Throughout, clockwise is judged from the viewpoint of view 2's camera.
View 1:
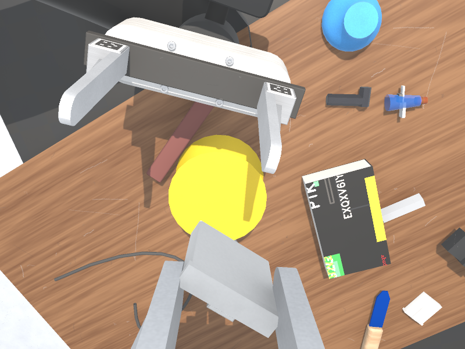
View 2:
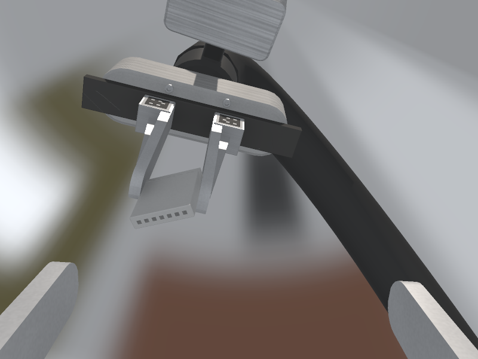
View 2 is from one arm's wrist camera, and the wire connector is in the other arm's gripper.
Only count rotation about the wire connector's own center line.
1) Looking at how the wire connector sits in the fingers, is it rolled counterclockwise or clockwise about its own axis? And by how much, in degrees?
30 deg counterclockwise

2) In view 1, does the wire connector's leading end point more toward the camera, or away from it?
Away

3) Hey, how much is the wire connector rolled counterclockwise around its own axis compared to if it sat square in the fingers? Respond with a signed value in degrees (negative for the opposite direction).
30
